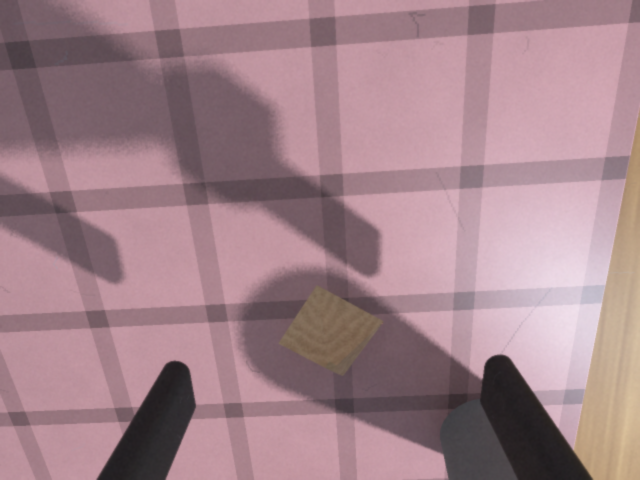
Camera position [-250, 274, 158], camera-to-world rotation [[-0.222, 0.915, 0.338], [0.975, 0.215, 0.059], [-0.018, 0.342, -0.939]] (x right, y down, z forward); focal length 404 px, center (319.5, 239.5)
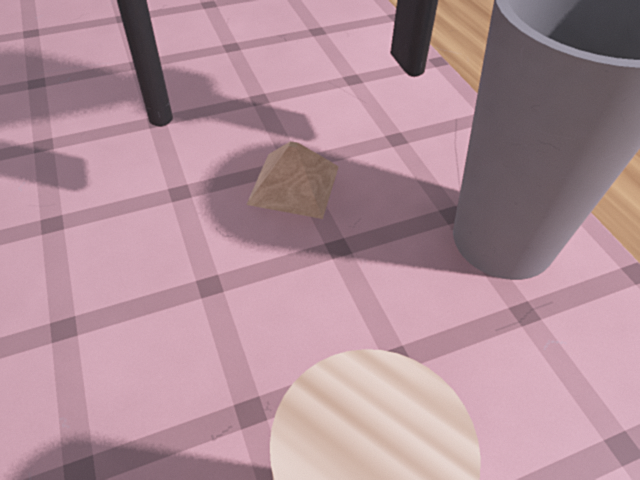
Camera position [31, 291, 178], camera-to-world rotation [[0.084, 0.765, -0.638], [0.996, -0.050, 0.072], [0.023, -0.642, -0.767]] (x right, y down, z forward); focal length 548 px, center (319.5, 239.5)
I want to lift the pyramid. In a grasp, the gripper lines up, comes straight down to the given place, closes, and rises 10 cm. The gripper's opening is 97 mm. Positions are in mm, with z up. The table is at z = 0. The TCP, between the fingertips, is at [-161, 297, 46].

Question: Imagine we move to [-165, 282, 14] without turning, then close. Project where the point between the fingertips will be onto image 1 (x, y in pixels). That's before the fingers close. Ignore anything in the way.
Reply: [299, 314]

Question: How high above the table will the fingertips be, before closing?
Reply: 14 mm

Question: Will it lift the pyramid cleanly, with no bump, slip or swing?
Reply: No
